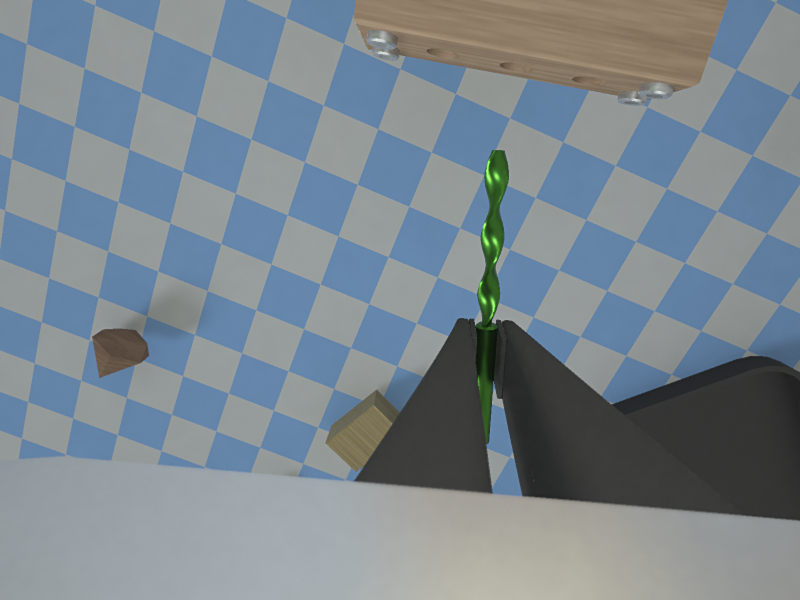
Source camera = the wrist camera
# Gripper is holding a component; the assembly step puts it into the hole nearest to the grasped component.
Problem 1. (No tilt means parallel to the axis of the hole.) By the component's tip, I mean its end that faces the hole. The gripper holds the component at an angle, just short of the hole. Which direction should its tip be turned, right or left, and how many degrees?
Right, 10 degrees

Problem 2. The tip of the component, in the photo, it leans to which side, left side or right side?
left
